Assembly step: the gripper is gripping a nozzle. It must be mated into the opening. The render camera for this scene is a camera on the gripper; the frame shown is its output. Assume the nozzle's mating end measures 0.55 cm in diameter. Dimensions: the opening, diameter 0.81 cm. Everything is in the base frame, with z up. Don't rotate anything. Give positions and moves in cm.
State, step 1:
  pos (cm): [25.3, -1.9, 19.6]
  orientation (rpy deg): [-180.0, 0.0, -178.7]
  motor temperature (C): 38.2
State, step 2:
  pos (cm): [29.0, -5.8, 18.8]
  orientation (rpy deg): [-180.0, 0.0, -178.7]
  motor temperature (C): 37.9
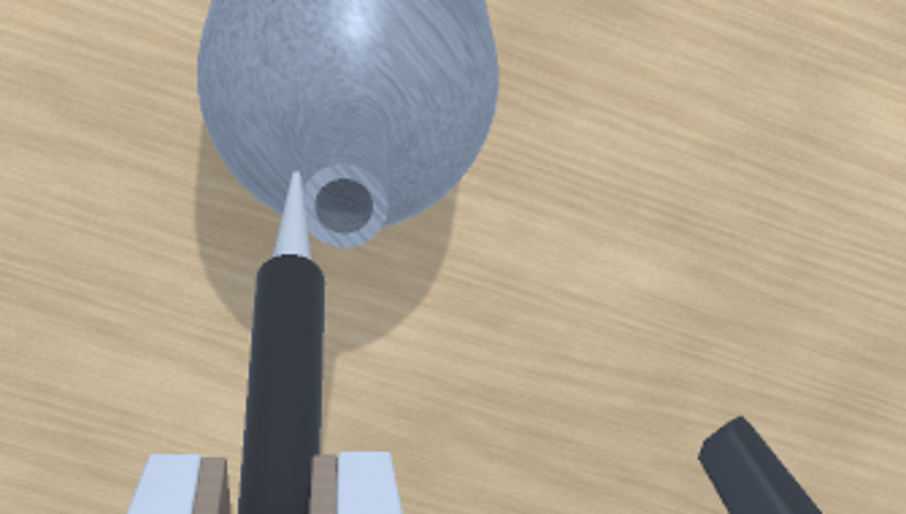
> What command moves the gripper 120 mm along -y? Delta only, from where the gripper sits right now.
[0.0, -12.0, 0.0]
